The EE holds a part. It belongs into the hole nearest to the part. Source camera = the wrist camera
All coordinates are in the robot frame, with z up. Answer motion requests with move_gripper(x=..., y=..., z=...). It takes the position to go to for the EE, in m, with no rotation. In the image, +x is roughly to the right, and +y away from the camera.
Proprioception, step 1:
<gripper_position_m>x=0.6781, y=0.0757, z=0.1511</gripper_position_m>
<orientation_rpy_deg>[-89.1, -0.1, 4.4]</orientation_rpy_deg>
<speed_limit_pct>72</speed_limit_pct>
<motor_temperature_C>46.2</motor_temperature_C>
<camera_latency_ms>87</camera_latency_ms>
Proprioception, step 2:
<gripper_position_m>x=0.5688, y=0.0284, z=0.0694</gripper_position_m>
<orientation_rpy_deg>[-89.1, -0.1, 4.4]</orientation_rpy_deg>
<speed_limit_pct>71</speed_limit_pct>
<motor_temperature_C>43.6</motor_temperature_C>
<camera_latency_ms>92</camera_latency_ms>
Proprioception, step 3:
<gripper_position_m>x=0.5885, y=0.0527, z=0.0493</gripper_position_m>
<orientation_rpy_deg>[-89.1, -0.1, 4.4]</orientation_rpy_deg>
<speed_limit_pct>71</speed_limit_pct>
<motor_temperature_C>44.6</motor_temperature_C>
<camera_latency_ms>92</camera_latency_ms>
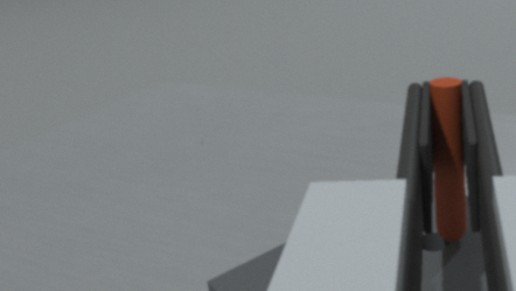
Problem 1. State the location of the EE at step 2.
x=0.5688, y=0.0284, z=0.0694
